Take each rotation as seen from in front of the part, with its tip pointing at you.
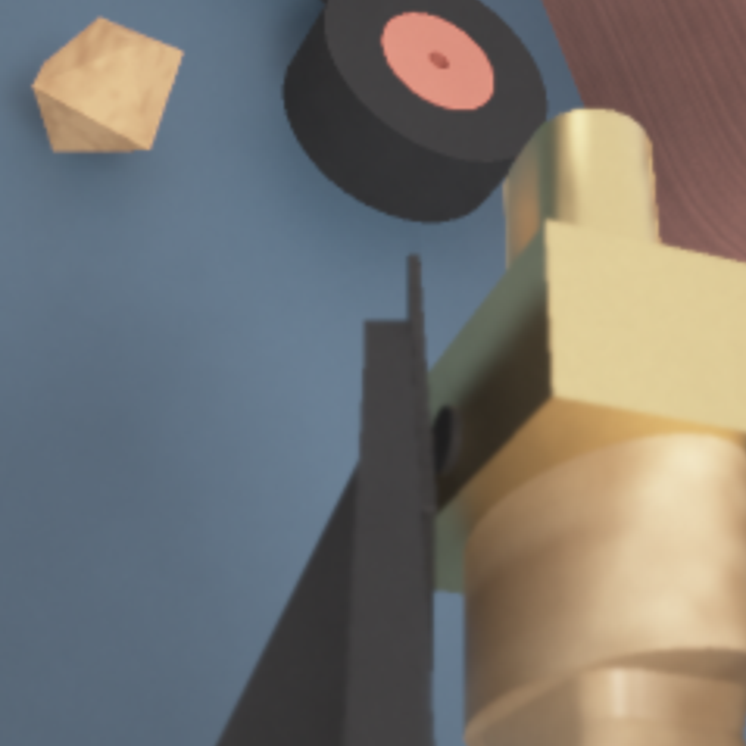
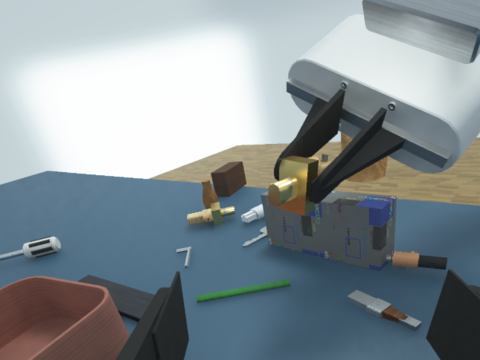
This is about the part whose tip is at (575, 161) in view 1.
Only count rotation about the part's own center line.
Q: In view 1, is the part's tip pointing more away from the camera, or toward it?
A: away
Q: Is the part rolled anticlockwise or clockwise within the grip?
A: anticlockwise
